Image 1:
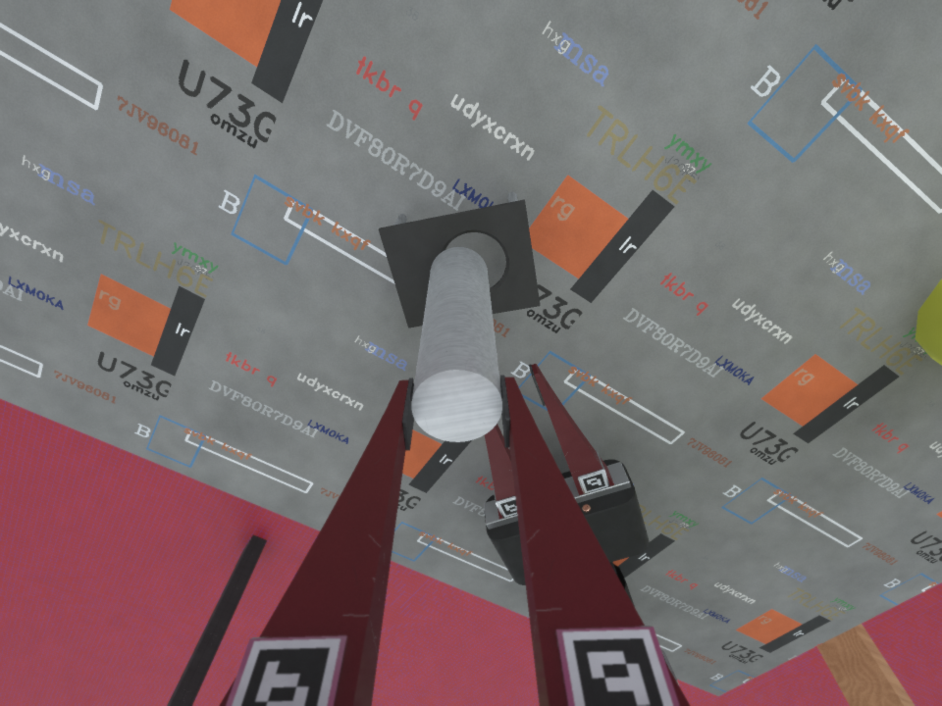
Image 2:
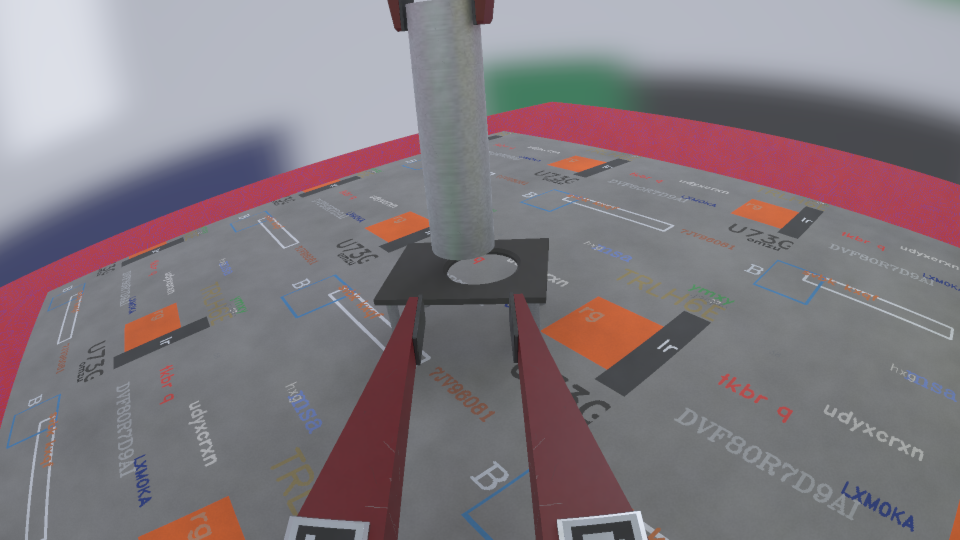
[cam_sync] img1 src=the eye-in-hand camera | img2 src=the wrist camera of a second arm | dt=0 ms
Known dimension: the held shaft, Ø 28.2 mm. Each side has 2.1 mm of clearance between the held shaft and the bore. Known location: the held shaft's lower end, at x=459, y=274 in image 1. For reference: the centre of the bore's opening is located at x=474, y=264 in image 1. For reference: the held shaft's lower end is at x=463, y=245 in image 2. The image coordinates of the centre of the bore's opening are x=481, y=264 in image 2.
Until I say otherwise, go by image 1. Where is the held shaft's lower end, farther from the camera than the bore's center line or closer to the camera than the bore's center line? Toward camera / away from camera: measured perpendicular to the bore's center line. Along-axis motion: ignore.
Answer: Farther
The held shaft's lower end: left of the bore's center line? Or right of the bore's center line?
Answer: Left
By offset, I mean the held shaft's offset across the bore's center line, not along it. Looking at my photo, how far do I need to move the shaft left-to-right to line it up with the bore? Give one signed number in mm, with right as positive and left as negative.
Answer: +7.0 mm
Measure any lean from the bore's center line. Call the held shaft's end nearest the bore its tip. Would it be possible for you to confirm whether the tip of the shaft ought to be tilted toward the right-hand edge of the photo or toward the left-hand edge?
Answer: It ought to be tilted toward the right-hand edge.
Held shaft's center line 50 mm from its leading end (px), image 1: x=458, y=322
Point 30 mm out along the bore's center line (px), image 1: x=472, y=288
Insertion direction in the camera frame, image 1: [0.03, -0.52, 0.85]
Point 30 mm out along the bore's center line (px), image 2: x=474, y=202
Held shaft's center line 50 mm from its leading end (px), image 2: x=453, y=136
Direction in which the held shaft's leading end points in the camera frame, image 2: [0.07, 0.87, 0.48]
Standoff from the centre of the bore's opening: 0.0099 m
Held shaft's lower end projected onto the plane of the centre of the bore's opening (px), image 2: x=466, y=265
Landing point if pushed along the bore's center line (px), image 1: x=460, y=266
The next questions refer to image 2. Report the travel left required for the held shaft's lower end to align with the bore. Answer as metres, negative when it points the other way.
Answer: -0.0071
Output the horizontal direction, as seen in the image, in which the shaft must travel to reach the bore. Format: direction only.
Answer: right
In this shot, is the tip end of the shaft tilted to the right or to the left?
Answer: It's tilted to the left.
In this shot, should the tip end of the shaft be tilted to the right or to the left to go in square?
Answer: It should be tilted to the right.
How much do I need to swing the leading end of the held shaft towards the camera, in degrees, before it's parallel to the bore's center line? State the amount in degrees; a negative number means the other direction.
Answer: 1
